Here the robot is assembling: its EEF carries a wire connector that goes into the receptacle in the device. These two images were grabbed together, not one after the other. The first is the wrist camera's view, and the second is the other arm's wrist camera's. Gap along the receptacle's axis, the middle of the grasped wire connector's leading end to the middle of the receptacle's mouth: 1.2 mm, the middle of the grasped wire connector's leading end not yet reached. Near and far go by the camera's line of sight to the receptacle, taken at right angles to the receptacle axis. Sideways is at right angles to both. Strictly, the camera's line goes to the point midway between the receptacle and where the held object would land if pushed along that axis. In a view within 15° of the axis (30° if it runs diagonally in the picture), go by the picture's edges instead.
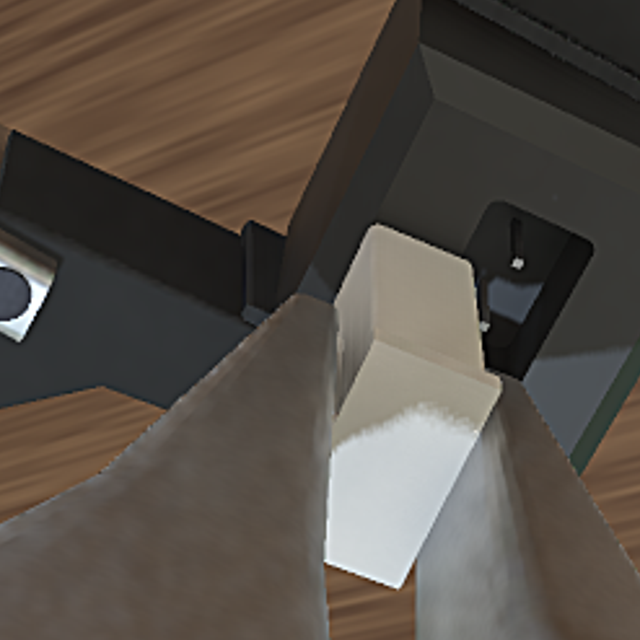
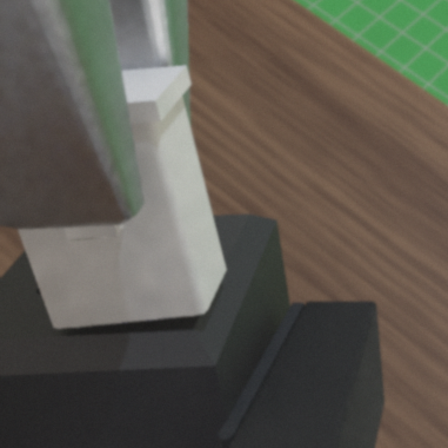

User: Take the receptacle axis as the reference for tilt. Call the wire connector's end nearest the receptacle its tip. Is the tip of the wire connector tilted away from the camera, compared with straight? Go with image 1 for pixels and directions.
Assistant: Yes
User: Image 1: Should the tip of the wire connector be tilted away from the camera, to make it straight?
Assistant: No
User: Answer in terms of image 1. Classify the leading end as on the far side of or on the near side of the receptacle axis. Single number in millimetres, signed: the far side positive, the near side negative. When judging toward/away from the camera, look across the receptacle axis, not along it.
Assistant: 1.5
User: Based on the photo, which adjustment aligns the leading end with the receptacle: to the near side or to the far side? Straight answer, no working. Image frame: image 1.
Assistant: near side
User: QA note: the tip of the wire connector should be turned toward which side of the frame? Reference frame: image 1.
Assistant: Right
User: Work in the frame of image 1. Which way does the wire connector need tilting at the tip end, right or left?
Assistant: Right
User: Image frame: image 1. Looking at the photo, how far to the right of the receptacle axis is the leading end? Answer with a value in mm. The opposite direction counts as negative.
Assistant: -8.9
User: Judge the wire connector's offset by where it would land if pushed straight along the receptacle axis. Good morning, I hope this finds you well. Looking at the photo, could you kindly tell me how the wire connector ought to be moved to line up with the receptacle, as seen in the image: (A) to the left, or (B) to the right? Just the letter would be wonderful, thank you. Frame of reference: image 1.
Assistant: B
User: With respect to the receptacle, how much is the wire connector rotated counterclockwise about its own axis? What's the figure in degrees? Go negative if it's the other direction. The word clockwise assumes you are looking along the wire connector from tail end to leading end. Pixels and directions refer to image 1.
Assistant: 1
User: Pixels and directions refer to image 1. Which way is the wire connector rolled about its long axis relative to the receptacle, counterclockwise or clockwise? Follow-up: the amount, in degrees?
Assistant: counterclockwise, 1°
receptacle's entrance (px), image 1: (500,303)
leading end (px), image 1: (384,325)
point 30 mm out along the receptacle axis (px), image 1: (509,508)
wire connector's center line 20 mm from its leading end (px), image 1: (386,445)
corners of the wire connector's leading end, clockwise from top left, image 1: (372,219), (475,263), (395,425), (294,386)
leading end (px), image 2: (144,298)
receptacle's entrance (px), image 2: (123,268)
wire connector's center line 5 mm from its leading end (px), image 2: (131,257)
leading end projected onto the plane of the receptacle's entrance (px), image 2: (146,307)
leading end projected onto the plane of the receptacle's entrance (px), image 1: (384,318)
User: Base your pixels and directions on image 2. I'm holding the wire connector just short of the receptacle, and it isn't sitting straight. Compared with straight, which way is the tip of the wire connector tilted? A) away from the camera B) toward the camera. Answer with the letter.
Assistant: B
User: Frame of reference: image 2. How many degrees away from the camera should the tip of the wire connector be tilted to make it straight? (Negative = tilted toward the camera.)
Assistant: 2°
